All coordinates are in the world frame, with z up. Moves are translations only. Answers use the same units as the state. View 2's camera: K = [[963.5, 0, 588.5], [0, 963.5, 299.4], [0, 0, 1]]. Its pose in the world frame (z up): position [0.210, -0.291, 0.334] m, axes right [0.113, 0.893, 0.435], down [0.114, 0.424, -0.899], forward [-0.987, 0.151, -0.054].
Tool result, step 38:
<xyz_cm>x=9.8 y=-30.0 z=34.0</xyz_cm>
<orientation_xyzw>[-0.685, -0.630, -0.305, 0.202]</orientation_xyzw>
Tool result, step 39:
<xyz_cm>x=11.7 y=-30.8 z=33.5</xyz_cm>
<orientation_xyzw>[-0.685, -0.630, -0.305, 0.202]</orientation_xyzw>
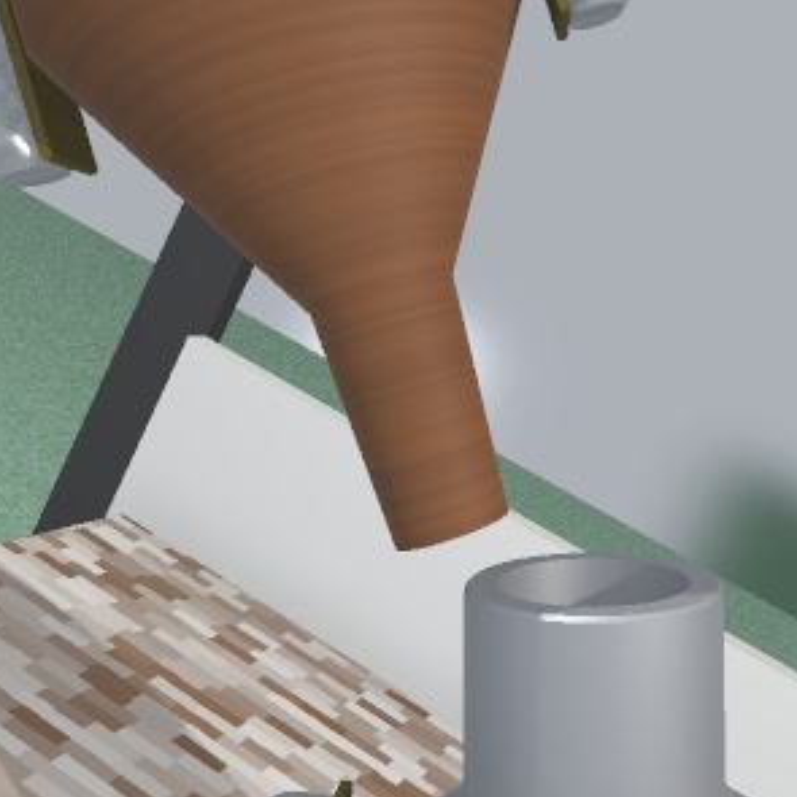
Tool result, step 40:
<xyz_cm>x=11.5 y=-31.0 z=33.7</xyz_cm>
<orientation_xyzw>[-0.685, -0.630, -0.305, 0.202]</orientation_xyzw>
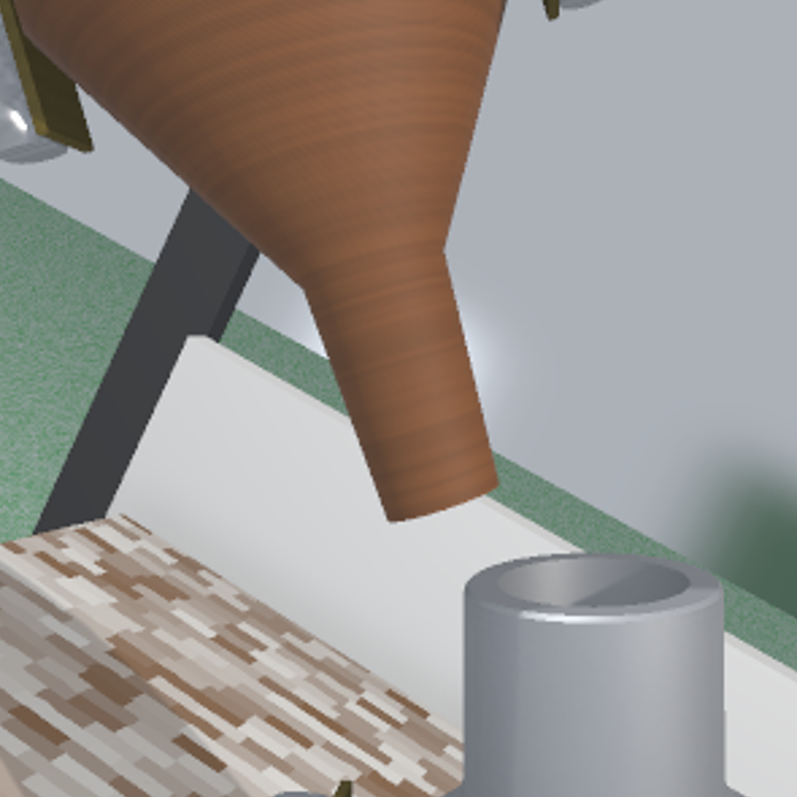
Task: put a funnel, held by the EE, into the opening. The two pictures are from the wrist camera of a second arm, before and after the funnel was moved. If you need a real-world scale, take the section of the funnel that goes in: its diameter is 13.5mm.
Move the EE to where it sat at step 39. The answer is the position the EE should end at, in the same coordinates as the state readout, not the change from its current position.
x=11.7 y=-30.8 z=33.5
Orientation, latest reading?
[-0.685, -0.630, -0.305, 0.202]
